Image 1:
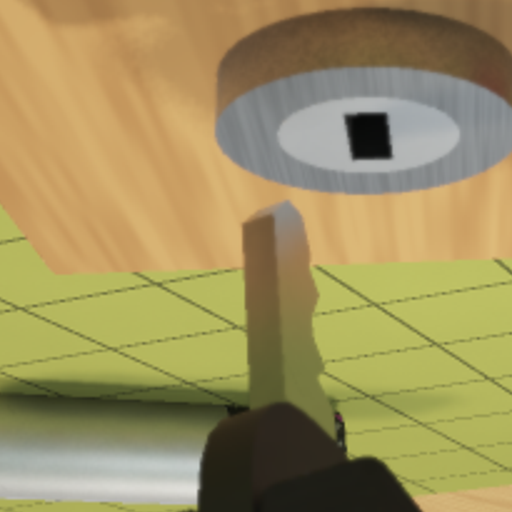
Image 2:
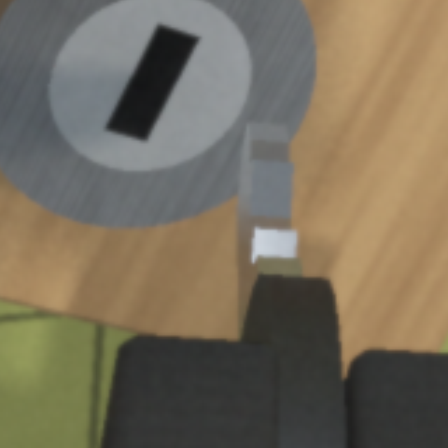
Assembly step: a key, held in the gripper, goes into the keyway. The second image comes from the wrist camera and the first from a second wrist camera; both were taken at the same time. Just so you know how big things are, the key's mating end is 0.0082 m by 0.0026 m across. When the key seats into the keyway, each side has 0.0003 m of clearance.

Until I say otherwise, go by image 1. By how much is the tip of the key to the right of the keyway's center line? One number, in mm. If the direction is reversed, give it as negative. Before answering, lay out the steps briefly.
Tip at [280, 212], keyway at [369, 136]
Gap along the axis ≈ 5.6 mm
Pushed straight in, it lands at [281, 145]
Its miss has a component of 87.1 px left
Scale that way ≈ 12.78 px/mm
Offset = 87.1 / 12.78 = 6.8 mm
Answer: -6.8
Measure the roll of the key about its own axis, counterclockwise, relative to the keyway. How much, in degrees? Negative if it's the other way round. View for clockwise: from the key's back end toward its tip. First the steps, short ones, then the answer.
Across its tip, its midline runs from [264, 218] to [295, 207]
Matched to the keyway, that would run from [262, 215] to [297, 210]
So it's rolled about 19° counterclockwise
Answer: 19
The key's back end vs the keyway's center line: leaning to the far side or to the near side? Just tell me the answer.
Near side
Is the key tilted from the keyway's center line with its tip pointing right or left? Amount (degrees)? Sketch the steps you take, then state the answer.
Tip at [280, 212]
20 mm back along its center line: [296, 452]
If it were straight, that would be at [273, 478]
The difference has a component of 23.8 px right
At about 14.5 px/mm, that's 23.8 / 14.5 = 1.6 mm
Its back end leans asin(1.6 / 20) = 5° that way, so its tip points left
Answer: Left, 5 degrees
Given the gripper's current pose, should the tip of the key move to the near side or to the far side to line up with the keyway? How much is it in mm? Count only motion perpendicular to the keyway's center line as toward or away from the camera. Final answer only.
Near side, 1.9 mm
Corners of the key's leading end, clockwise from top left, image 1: [257, 210], [288, 199], [302, 215], [271, 226]
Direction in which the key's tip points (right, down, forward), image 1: [-0.13, -0.73, 0.67]
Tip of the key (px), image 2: [264, 137]
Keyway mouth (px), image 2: [152, 83]
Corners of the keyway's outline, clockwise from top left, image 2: [158, 22], [200, 36], [146, 142], [103, 129]
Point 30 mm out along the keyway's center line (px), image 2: [242, 351]
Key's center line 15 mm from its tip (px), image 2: [269, 299]
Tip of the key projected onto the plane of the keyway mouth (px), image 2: [246, 96]
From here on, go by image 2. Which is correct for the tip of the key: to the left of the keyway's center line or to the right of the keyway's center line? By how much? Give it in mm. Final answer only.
Right, 5.9 mm
